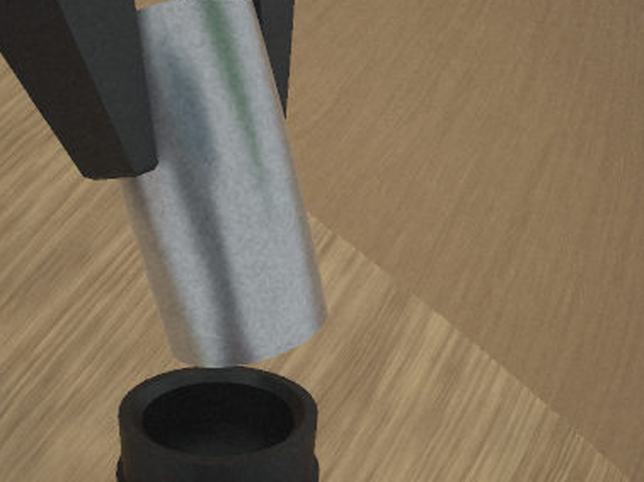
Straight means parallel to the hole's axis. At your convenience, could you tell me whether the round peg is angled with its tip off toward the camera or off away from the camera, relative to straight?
Away

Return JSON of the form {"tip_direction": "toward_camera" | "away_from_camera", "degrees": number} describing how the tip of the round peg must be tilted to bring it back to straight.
{"tip_direction": "toward_camera", "degrees": 2.9}

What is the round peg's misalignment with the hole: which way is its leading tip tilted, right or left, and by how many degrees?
Right, 14.5 degrees

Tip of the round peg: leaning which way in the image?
Right

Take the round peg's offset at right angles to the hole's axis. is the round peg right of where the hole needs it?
yes
